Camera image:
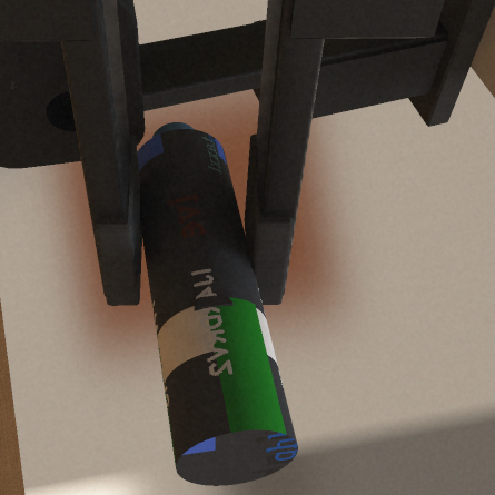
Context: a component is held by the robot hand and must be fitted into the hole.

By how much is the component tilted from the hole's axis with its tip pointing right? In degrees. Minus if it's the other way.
0

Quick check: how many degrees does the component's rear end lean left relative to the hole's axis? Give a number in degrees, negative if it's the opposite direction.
0

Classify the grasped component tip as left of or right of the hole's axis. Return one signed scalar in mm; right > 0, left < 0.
16.0

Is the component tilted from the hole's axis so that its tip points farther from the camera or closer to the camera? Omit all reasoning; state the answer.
Farther

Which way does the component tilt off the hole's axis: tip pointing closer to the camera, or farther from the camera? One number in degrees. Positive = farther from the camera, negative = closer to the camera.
4

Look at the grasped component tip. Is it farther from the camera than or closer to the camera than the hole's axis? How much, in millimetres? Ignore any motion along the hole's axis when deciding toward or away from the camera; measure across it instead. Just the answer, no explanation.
9.2 mm farther

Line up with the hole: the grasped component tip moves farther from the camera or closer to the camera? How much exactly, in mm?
9.2 mm closer
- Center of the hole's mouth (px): (74,111)
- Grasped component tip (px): (174,138)
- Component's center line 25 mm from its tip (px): (196,249)
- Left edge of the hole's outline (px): (46,115)
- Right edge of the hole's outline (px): (102,107)
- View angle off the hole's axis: 45°
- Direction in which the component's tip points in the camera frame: [-0.14, -0.76, 0.64]
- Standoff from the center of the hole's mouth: 0.6 mm
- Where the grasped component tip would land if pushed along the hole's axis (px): (173,136)
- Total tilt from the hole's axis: 4°
